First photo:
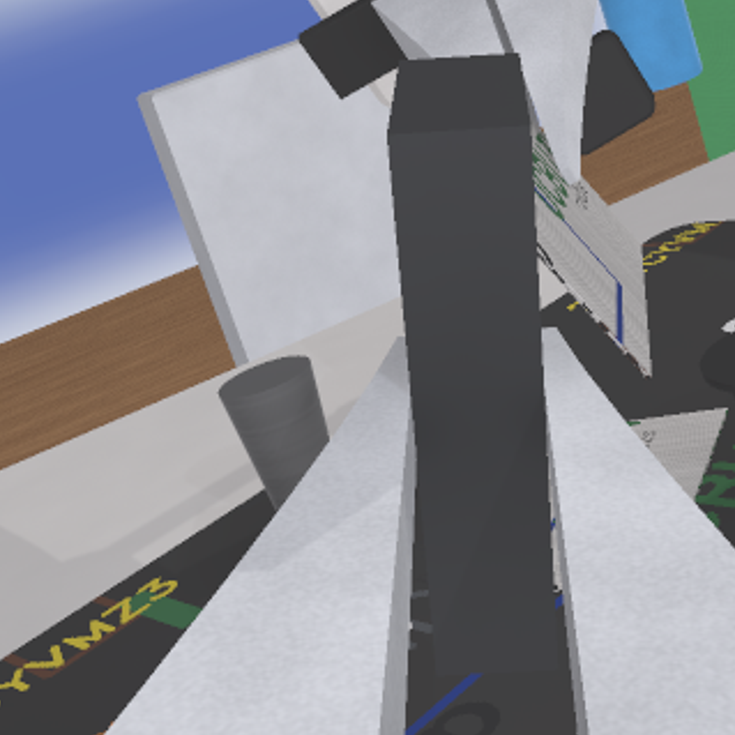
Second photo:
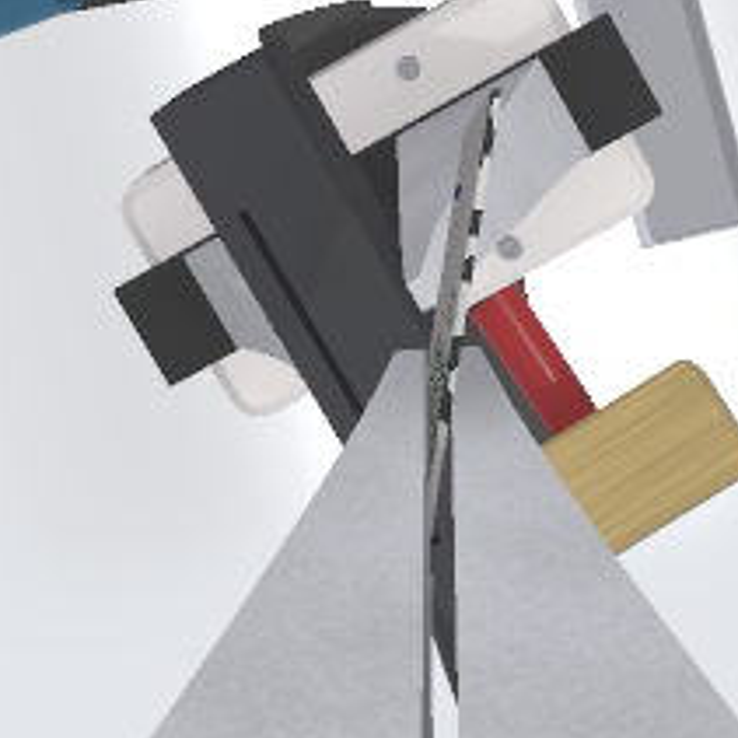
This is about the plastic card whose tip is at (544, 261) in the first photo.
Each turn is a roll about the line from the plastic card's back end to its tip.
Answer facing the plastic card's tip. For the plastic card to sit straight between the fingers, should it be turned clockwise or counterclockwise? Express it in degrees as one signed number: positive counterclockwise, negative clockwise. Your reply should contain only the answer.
-12
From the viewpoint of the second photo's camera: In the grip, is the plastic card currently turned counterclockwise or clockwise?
clockwise
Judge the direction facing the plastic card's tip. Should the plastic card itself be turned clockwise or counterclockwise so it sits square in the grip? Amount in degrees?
clockwise, 12°
